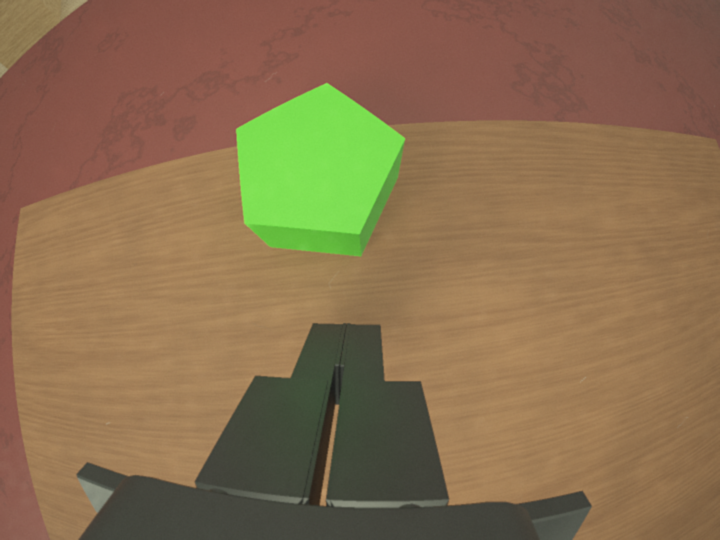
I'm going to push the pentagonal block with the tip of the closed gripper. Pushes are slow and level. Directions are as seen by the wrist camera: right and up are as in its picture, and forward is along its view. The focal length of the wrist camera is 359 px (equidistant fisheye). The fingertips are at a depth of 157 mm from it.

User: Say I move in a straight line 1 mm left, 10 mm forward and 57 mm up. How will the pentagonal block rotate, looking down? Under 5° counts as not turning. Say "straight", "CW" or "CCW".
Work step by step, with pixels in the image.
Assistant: The push goes from (346, 339) to (344, 214).
In the image, it goes mostly up.
The center of mass is at (318, 175). Projected to the push's height, it's at (320, 183).
The push's line passes right of the center of mass.
Pushing up, right of the center of mass, turns it counterclockwise.
Answer: CCW
